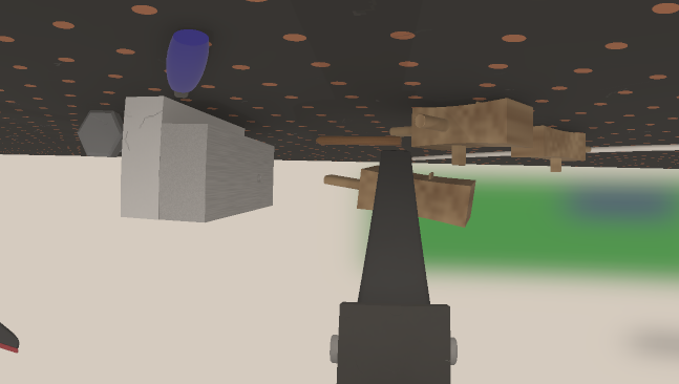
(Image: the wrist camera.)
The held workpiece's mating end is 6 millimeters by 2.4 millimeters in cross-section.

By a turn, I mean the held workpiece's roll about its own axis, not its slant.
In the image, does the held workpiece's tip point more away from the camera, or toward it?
away

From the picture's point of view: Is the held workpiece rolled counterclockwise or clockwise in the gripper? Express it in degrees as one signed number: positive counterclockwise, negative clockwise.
33.3
